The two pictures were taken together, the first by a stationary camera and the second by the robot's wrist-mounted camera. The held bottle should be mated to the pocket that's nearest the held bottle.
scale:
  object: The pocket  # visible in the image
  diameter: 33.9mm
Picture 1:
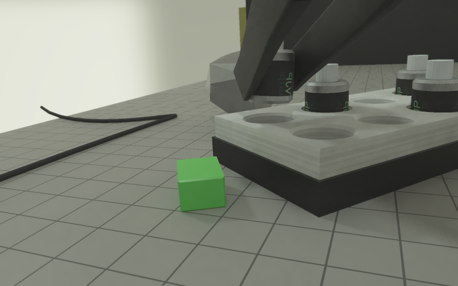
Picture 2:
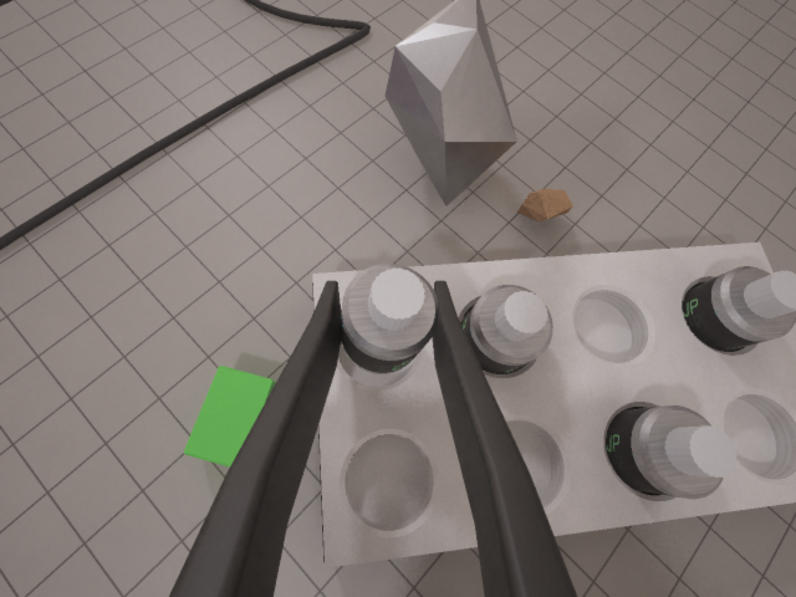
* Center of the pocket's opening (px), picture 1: (269, 117)
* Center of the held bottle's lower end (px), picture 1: (269, 101)
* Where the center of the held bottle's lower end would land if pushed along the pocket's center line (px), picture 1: (269, 117)
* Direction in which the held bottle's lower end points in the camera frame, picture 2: [-0.15, 0.34, 0.93]
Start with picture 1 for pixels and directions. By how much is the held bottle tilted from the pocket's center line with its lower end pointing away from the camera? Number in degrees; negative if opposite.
-3
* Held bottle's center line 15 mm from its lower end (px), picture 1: (270, 79)
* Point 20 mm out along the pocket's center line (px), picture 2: (378, 333)
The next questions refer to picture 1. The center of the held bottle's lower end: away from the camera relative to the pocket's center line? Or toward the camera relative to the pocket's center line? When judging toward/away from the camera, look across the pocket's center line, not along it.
Away
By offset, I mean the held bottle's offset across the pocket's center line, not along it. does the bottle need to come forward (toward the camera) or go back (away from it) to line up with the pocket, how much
forward, 1.9 mm
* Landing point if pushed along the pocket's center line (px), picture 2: (379, 341)
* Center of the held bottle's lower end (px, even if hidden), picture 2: (380, 334)
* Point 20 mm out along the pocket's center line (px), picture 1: (268, 88)
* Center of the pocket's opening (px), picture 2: (377, 345)
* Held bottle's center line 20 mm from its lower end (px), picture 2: (386, 320)
